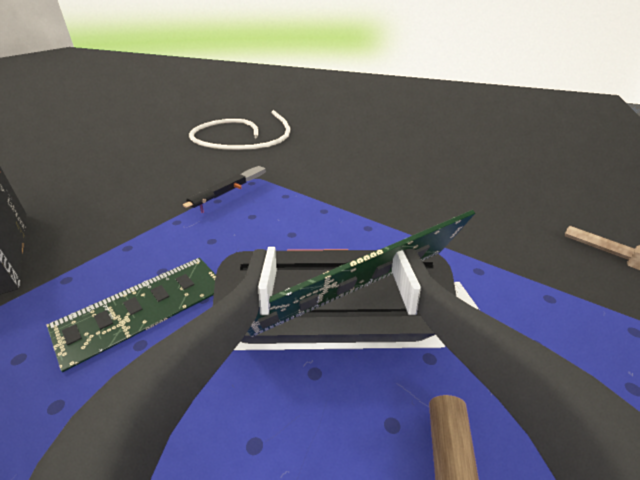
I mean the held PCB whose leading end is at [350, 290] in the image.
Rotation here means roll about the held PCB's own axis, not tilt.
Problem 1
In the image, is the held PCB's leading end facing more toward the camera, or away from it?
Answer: away
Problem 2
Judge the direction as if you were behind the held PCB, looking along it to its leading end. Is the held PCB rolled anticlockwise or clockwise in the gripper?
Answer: anticlockwise
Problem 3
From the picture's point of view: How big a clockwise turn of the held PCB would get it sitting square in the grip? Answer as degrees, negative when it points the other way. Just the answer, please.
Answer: 24.5
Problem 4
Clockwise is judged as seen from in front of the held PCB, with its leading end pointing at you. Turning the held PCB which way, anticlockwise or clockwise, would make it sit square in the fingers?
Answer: anticlockwise
